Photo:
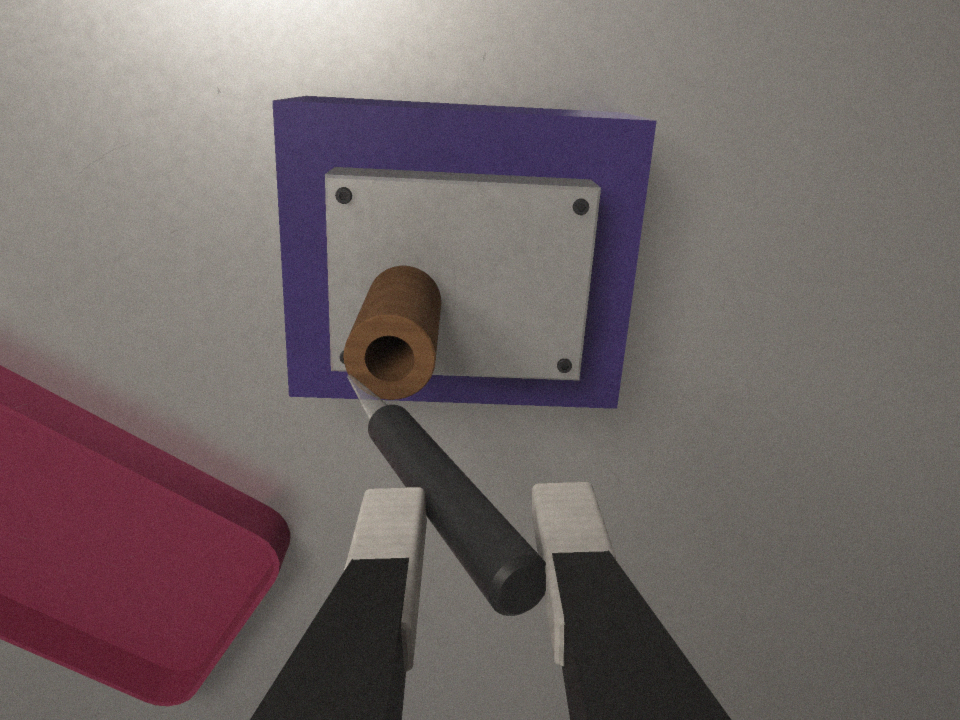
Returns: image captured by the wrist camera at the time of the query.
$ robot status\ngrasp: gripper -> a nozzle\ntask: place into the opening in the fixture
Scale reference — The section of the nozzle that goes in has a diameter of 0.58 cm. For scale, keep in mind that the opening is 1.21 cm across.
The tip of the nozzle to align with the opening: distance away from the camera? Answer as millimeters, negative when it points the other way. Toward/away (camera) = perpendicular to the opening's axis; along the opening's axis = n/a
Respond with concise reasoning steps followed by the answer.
Tip at (349, 376), opening at (389, 359)
Gap along the axis ≈ 3.9 mm
Pushed straight in, it lands at (352, 370)
Its miss has a component of 21.8 px further from the camera
Scale that way ≈ 3.76 px/mm
Offset = 21.8 / 3.76 = 5.8 mm
Answer: -5.8
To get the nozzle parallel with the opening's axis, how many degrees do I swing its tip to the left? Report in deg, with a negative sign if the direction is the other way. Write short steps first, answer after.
Tip at (349, 376)
50 mm back along its center line: (420, 463)
If it were straight, that would be at (306, 491)
The difference has a component of 99.6 px to the right
At about 5.71 px/mm, that's 99.6 / 5.71 = 17.4 mm
Its back end leans asin(17.4 / 50) = 20° that way, so its tip points to the left
Answer: -20
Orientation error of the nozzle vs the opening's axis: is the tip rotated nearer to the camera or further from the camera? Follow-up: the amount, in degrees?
further, 11°
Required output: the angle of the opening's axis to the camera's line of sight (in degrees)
23°
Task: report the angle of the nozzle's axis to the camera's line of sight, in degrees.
23°
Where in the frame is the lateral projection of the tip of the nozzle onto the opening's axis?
(387, 365)
